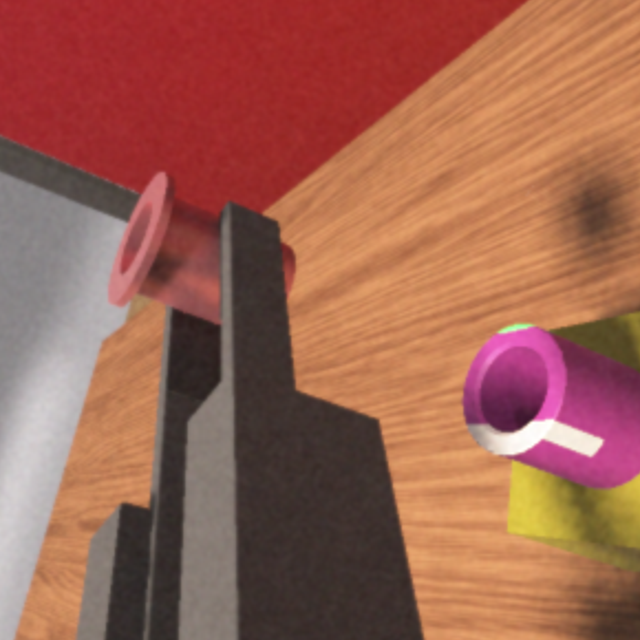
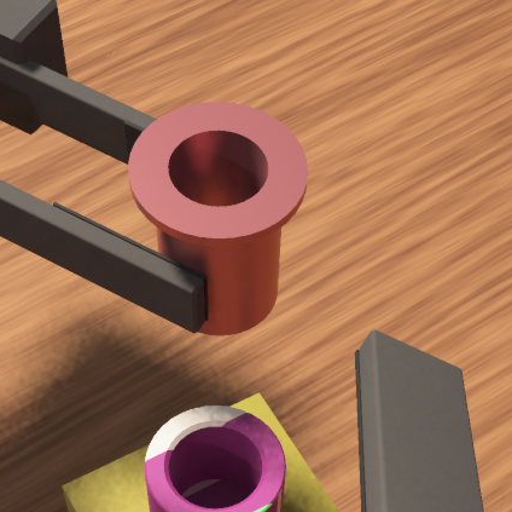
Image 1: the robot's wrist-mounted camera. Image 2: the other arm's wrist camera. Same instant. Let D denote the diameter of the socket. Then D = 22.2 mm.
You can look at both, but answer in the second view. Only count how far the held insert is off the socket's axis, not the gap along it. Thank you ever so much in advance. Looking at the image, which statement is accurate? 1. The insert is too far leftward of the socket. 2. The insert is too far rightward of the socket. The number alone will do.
2
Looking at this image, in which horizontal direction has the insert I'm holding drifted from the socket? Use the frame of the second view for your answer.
To the right.
